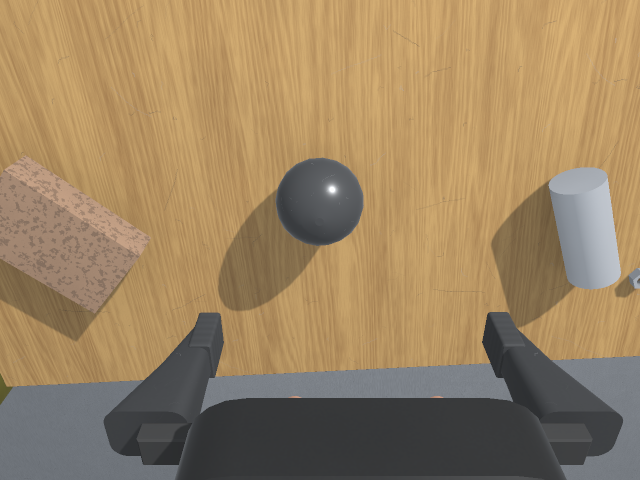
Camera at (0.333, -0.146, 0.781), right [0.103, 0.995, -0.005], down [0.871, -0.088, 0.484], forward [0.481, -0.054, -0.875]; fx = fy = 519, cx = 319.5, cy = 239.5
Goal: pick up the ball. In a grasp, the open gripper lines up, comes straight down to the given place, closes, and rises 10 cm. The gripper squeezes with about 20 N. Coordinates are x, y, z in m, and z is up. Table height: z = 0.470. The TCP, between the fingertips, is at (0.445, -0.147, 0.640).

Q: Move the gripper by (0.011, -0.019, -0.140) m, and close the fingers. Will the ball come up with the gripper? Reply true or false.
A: true
